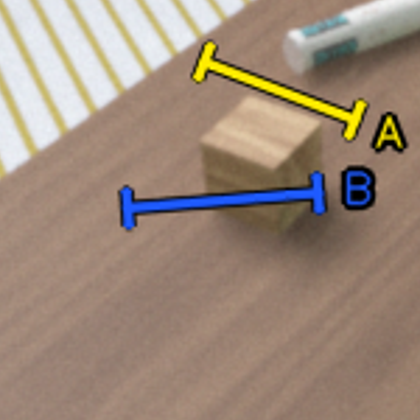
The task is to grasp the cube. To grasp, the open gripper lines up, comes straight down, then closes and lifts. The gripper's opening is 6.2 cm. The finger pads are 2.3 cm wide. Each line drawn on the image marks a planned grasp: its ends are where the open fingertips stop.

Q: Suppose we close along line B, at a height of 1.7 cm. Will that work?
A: No
